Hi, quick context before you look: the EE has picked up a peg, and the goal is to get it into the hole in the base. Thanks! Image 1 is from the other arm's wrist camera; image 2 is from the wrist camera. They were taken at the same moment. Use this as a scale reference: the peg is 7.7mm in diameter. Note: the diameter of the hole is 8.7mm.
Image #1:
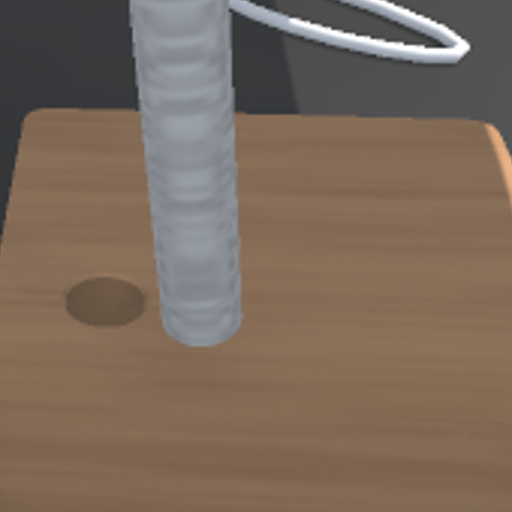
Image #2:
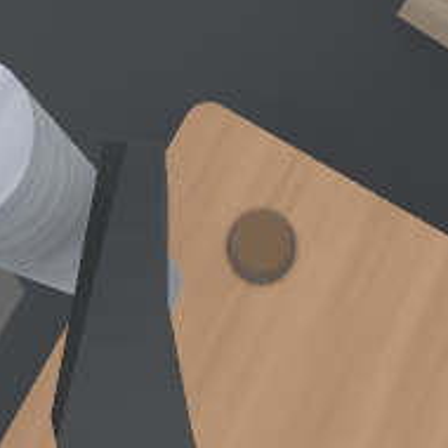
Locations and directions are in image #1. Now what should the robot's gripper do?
Swing the peg's tail end 7° right and 4° to the far side, pivoting on its tip. Move the peg 10.0 mm left and 9.4 mm to the far side. Then guide it straight in.
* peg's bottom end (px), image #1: (201, 318)
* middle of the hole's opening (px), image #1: (105, 298)
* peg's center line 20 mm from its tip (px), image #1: (189, 152)
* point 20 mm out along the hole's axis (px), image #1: (109, 139)
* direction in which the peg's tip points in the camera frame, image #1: [0.14, 0.74, 0.65]
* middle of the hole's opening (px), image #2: (261, 247)
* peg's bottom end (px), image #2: (148, 283)
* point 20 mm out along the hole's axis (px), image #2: (261, 255)
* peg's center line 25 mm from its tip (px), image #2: (118, 262)
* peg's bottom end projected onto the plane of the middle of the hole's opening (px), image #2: (154, 279)
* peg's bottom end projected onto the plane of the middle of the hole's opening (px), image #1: (197, 362)
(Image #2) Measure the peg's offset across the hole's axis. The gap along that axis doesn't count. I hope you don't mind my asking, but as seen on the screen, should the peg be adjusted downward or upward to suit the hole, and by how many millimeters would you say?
Upward, 3.7 mm
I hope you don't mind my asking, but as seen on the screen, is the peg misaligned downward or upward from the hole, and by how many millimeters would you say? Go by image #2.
Downward, 3.7 mm
